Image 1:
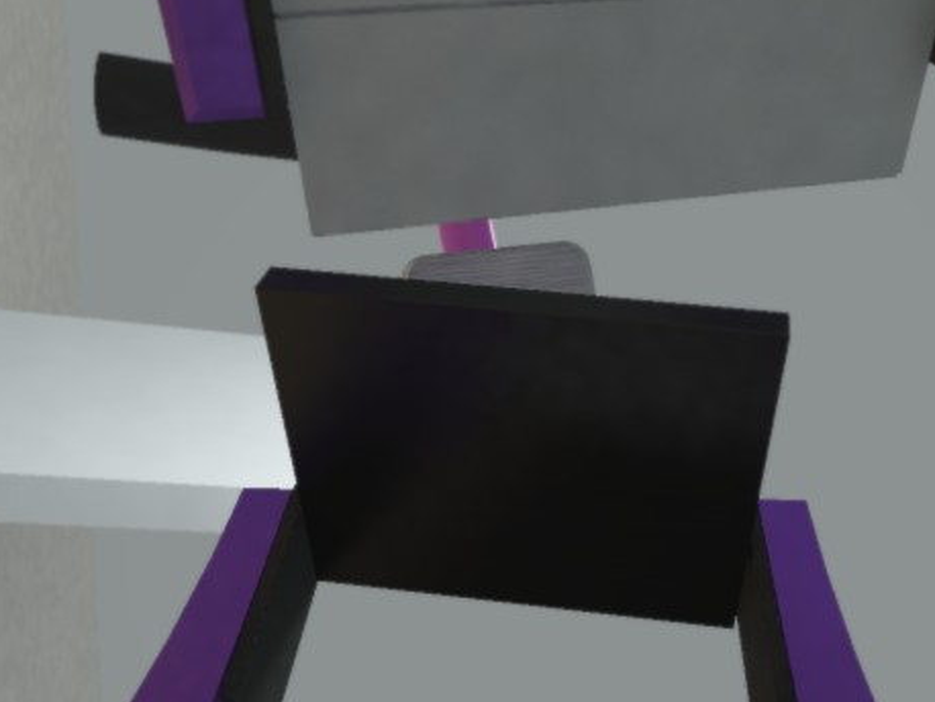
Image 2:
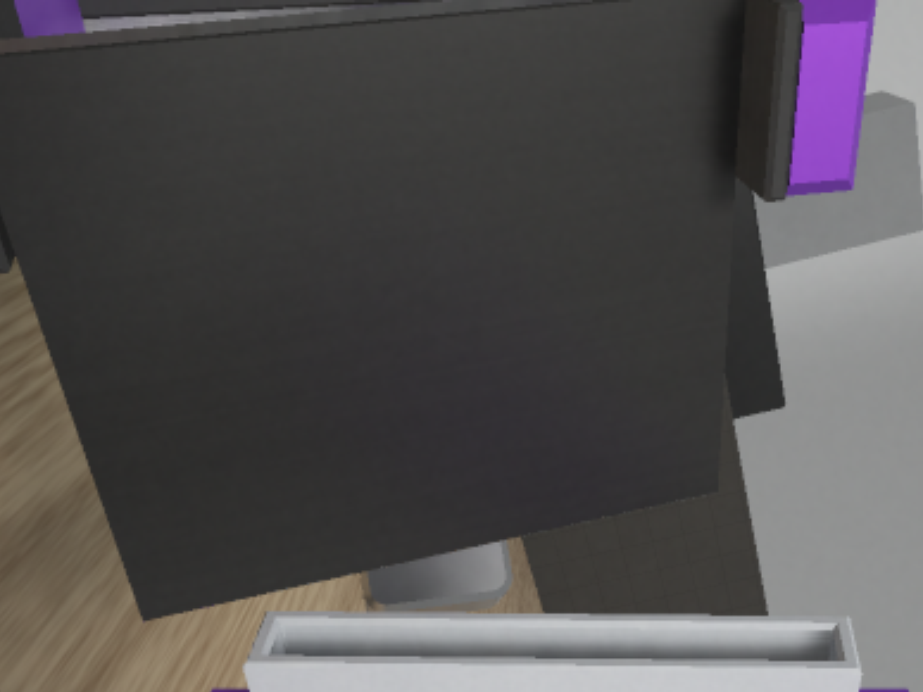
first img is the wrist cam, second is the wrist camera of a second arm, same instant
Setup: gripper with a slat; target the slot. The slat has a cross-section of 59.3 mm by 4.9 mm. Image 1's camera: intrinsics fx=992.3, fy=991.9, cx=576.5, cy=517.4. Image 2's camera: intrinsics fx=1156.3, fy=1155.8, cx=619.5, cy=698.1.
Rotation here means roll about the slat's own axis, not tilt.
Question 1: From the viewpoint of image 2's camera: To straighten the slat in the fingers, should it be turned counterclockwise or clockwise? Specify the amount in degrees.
clockwise, 7 deg

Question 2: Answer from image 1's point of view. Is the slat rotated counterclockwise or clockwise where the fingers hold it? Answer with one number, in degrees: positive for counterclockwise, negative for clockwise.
-7

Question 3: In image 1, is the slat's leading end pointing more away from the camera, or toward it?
toward

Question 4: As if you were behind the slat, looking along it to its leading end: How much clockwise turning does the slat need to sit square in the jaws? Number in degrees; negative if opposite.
+7
